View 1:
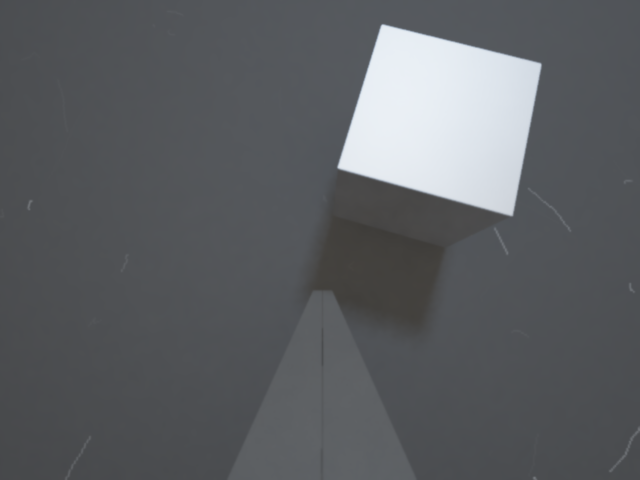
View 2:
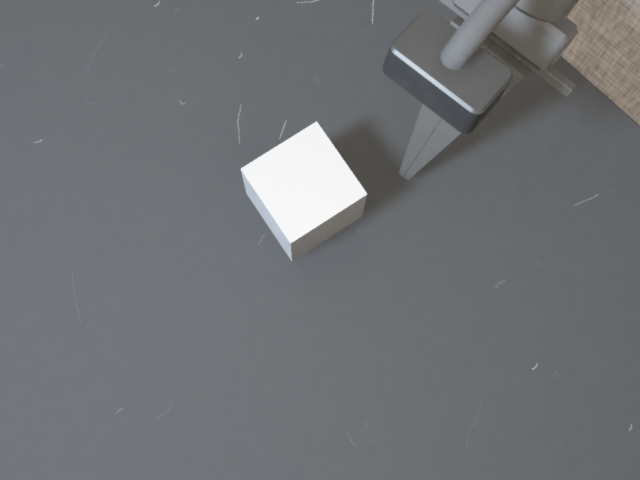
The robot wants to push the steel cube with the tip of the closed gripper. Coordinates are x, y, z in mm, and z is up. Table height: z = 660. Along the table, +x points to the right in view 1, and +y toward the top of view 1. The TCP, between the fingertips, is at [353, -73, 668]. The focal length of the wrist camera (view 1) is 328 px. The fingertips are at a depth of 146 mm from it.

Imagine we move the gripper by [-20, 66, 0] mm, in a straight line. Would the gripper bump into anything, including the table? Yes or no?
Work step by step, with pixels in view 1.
Path of the gripper's tip: [322, 294] to [281, 155]
Height above the table: 8 mm to 8 mm
Nothing is in the way.
Answer: No
